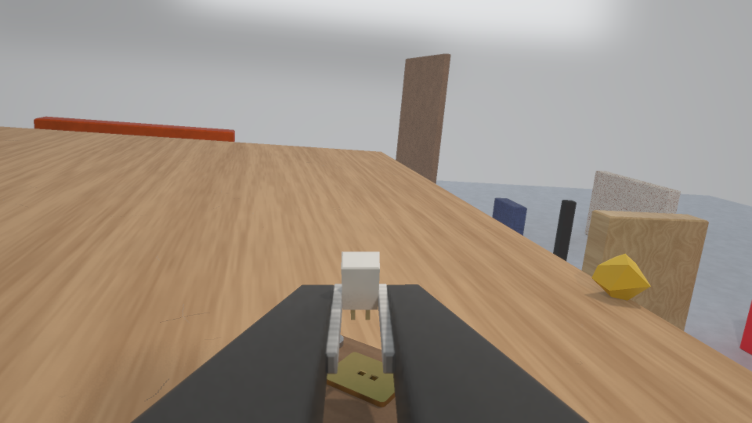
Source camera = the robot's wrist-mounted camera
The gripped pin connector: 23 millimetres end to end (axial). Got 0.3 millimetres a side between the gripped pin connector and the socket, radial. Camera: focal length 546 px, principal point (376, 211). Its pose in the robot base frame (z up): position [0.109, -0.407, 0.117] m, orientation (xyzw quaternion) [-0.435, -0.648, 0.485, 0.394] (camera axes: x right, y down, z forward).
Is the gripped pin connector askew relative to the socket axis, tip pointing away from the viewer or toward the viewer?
Away

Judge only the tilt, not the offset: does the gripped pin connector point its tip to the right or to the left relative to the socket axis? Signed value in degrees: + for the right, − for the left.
+1.0

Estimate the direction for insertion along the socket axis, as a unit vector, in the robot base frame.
[-0.08, 0.02, -1.00]

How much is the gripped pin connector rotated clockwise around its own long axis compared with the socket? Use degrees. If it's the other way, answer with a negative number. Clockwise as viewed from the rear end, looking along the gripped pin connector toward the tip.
-34.0

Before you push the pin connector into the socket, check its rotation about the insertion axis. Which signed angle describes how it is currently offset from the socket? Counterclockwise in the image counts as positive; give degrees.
+34.0°

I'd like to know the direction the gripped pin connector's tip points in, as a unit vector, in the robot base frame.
[-0.56, -0.13, -0.82]

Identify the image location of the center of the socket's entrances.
(367, 375)

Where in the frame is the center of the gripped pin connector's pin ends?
(360, 318)

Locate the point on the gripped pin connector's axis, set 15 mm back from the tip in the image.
(360, 281)

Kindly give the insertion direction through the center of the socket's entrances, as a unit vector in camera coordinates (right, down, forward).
[-0.05, 0.96, 0.28]

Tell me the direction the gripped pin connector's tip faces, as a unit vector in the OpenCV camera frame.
[-0.02, 0.68, 0.74]

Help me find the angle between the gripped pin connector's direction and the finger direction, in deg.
56.4°

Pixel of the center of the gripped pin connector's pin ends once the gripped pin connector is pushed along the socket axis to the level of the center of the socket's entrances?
(358, 372)

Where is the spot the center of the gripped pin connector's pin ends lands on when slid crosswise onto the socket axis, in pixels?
(370, 320)

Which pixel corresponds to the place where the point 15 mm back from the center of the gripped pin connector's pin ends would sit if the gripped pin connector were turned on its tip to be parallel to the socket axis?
(362, 259)
